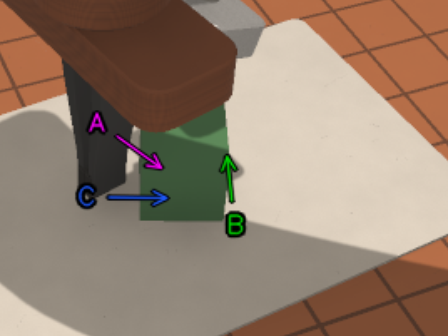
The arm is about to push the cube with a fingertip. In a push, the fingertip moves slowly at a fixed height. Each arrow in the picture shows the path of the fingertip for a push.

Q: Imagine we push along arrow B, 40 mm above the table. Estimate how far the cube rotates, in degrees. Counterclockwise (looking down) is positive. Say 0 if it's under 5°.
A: 28
